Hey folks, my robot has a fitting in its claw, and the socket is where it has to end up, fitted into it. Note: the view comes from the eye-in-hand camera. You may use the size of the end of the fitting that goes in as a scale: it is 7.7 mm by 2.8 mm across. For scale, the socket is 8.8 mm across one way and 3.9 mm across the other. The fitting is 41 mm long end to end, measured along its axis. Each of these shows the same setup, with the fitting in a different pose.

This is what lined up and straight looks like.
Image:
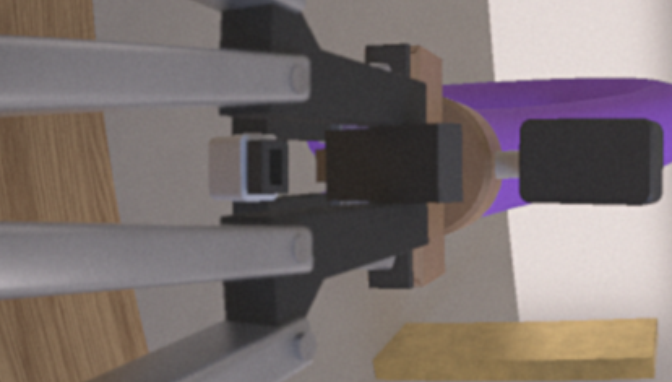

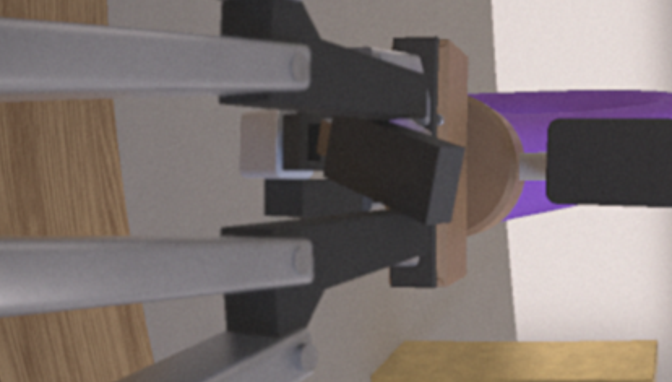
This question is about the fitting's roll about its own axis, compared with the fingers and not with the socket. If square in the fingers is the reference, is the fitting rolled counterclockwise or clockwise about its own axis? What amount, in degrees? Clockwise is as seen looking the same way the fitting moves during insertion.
0 deg
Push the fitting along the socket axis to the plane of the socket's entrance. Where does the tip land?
[312, 136]

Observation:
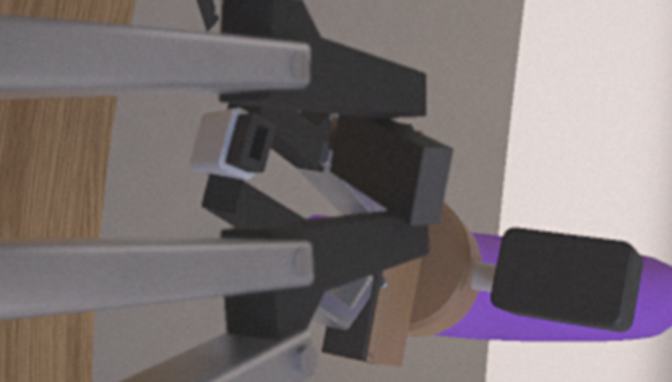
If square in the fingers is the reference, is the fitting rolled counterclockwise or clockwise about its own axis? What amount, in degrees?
clockwise, 2 deg
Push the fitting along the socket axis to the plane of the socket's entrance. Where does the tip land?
[271, 136]

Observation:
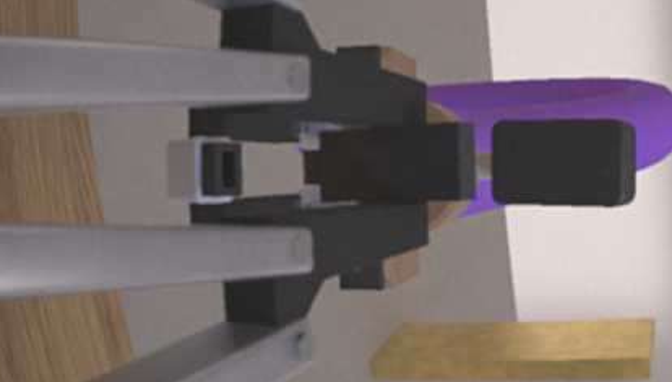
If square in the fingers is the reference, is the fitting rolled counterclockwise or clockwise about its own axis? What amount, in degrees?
0 deg
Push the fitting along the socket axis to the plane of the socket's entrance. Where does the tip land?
[238, 169]

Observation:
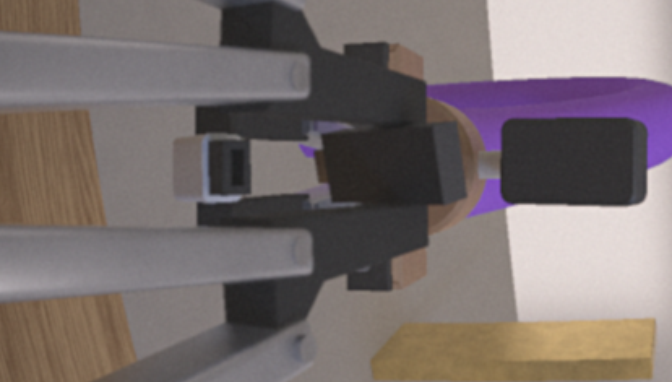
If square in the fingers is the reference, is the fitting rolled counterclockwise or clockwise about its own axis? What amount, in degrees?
counterclockwise, 11 deg
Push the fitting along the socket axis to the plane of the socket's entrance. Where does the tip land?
[269, 167]

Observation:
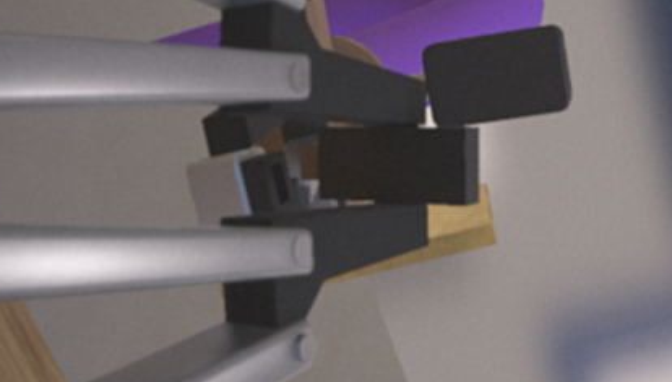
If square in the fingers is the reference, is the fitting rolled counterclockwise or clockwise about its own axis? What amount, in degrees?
counterclockwise, 4 deg
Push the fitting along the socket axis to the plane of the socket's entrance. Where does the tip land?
[281, 164]

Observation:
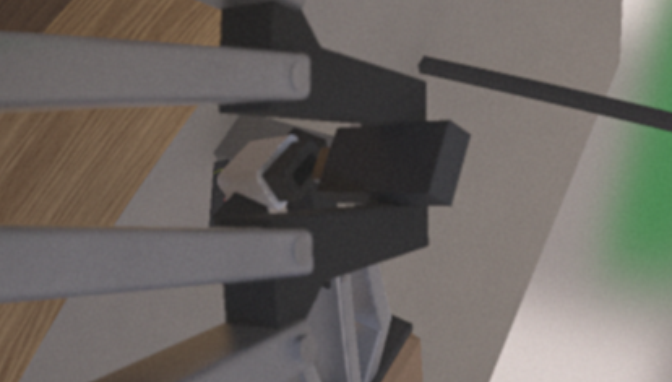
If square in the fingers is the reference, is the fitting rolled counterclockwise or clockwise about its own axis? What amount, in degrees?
clockwise, 24 deg
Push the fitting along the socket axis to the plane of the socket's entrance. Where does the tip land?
[304, 167]

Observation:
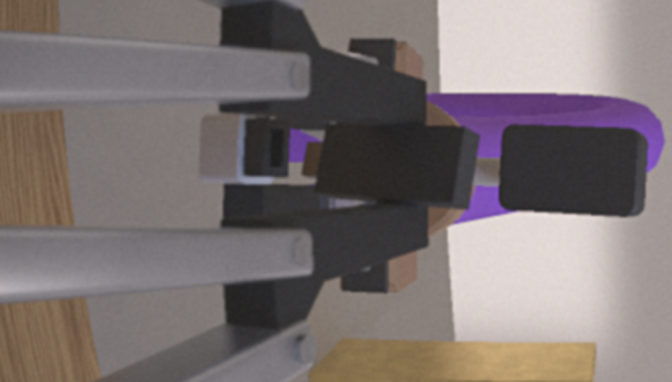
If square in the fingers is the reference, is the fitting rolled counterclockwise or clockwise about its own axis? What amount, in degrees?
clockwise, 14 deg
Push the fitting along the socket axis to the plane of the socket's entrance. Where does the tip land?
[283, 159]
